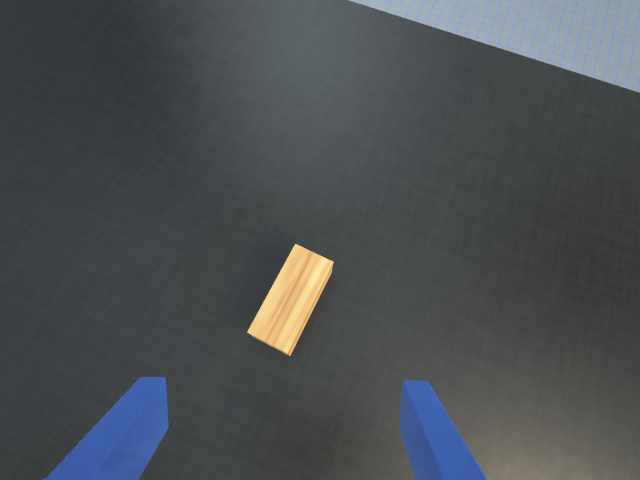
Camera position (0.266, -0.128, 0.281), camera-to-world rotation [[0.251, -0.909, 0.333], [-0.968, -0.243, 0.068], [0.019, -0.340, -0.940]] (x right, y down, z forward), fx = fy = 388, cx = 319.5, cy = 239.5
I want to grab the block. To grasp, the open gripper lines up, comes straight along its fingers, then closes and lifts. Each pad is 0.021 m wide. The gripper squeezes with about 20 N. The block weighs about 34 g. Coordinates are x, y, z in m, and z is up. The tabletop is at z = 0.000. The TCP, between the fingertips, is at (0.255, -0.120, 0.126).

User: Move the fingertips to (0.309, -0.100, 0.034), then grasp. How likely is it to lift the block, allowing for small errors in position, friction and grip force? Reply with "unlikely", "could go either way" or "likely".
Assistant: unlikely

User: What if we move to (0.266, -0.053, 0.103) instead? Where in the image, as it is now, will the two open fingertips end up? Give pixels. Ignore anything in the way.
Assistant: (51, 334) and (246, 337)

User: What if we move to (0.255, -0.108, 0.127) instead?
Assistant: (135, 394) and (369, 397)

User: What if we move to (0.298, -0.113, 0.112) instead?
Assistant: (202, 294) and (396, 297)
